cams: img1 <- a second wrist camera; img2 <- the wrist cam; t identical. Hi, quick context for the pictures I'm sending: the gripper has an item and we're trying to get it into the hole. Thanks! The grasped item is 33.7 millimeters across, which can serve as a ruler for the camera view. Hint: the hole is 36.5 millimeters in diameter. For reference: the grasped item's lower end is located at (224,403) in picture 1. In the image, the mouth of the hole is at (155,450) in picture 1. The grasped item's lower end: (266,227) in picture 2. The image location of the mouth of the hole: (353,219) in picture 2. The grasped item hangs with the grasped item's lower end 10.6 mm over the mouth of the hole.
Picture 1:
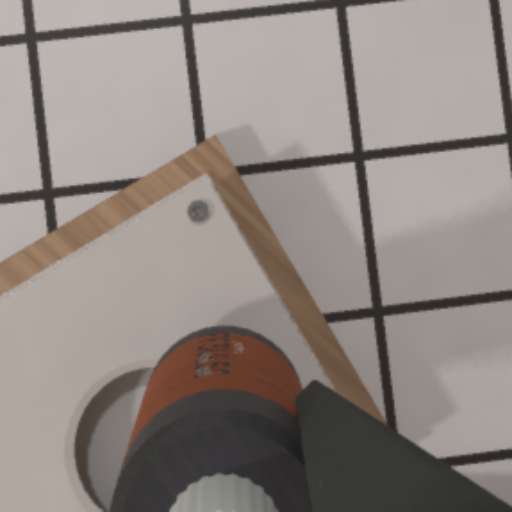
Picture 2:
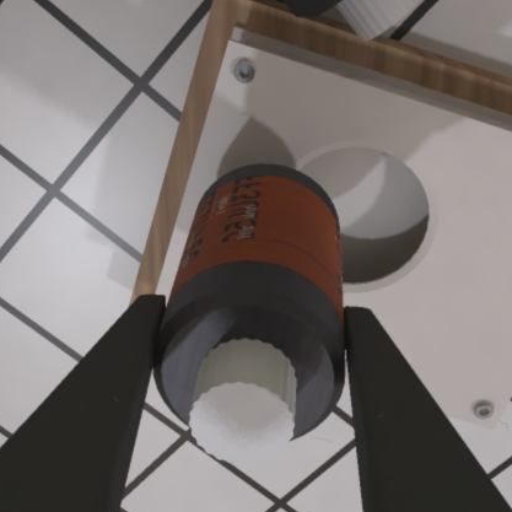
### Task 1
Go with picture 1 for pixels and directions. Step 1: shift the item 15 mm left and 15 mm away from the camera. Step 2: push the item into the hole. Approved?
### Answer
Yes. It's already straight, so go ahead.
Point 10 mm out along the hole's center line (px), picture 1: (152,469)
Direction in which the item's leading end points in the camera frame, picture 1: [-0.01, 0.06, 1.00]
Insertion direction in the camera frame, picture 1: [-0.03, 0.03, 1.00]
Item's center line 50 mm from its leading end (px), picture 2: (250,351)
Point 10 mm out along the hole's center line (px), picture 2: (355,237)
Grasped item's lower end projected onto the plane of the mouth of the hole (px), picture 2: (269,210)
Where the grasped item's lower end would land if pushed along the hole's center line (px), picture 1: (223,387)
